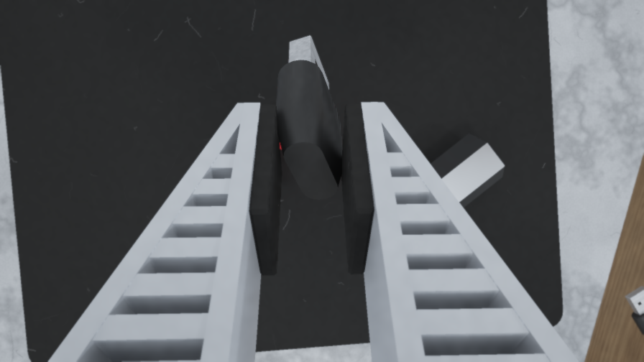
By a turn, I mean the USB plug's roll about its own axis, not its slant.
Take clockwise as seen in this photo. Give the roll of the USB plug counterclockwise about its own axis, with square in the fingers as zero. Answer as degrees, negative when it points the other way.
18

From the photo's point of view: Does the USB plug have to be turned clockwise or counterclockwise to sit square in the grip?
clockwise
